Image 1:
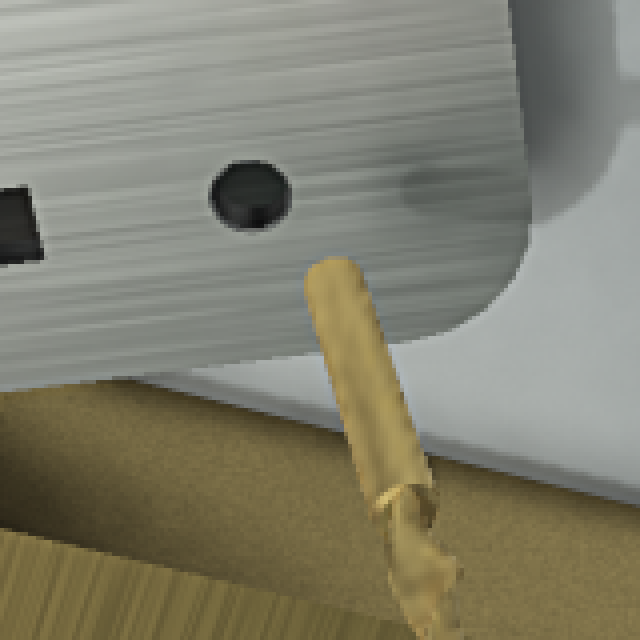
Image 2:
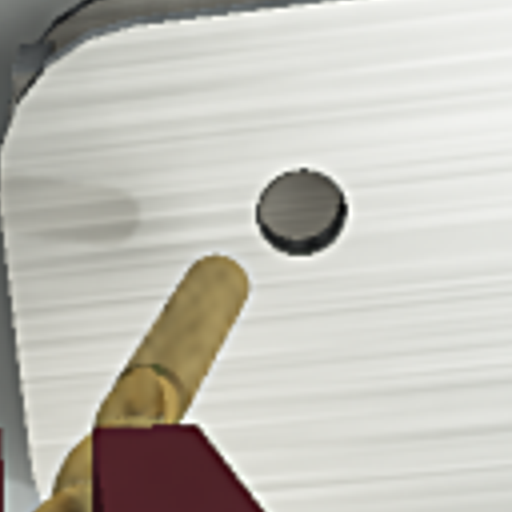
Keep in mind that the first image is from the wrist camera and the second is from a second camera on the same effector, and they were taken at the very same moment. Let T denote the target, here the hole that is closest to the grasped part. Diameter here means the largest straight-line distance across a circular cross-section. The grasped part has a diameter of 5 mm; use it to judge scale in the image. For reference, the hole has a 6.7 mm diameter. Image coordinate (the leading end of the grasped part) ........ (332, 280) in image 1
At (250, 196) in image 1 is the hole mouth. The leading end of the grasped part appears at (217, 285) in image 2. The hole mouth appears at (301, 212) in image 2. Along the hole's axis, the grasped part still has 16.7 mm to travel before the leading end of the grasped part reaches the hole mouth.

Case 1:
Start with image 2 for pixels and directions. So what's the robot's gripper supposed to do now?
Tilt the grasped part's tail end 9° to the right and 4° further from the camera, pivoting on its leading end. Move the grasped part 7 mm to the right. Then slide it straight in.
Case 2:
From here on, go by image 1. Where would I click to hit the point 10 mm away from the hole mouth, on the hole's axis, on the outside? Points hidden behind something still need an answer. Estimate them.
(246, 254)
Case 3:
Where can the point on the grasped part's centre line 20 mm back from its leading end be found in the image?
(378, 423)
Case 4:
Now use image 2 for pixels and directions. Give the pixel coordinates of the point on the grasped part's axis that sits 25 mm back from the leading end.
(163, 375)
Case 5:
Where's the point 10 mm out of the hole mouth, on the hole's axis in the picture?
(309, 245)
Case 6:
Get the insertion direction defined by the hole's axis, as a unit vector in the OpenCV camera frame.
[0.14, -0.35, 0.93]
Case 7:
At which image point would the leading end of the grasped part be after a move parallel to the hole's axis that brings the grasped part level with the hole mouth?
(211, 228)
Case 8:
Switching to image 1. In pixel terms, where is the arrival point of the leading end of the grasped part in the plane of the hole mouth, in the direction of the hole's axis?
(333, 181)
